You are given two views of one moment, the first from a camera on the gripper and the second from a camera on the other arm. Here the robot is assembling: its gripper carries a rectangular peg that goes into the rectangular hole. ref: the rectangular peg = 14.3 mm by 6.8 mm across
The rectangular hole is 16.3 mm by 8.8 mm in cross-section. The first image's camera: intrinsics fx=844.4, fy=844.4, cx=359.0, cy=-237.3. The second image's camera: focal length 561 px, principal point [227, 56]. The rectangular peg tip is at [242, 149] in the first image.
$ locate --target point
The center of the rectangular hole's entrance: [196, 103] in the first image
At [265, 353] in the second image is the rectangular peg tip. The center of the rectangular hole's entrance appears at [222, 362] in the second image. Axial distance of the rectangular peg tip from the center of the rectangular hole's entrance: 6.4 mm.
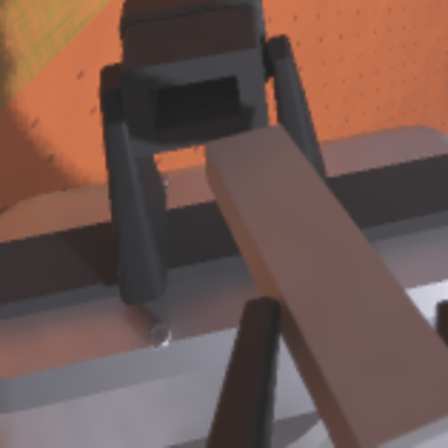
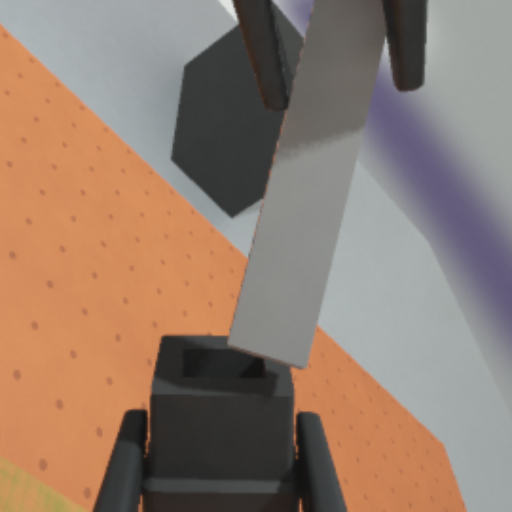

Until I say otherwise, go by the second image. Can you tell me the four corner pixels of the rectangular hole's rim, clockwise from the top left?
[182, 348], [263, 349], [266, 378], [179, 376]
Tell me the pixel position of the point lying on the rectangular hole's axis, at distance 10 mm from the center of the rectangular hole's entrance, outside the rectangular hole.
[223, 313]
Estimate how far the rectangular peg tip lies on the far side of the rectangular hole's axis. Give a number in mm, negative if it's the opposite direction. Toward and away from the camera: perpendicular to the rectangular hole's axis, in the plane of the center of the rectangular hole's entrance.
-7
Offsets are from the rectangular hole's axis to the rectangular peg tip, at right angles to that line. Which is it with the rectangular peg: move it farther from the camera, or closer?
Move it farther from the camera, 7 mm.
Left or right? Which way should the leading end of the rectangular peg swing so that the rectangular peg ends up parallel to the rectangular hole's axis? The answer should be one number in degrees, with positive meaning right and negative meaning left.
14
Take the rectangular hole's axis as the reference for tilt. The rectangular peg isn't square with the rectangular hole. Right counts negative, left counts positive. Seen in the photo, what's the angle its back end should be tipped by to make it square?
14°
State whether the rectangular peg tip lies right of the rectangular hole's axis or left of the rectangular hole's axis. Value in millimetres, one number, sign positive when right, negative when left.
8
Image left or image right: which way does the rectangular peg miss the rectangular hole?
Image right
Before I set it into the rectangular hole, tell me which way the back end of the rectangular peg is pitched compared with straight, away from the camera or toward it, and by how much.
Away from the camera by 11°
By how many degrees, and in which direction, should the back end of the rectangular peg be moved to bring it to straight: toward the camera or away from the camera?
11°, toward the camera
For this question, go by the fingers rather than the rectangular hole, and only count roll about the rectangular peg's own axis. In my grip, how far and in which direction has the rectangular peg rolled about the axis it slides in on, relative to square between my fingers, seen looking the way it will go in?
5° counterclockwise
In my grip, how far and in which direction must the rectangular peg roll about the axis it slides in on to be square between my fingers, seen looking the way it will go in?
5° clockwise
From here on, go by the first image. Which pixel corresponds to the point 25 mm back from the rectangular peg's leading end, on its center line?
[285, 219]
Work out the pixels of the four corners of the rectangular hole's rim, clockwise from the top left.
[148, 90], [236, 74], [242, 115], [155, 131]
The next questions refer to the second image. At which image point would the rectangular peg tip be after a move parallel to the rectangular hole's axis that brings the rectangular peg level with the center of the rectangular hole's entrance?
[264, 386]
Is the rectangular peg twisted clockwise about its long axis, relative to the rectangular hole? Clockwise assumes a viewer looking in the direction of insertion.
yes
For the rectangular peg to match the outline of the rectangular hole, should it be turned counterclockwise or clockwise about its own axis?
counterclockwise
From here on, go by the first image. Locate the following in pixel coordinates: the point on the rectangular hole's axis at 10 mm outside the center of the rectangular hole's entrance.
[195, 138]
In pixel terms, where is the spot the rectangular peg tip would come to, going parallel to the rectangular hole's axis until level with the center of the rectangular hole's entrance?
[241, 126]
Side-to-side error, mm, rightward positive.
8 mm
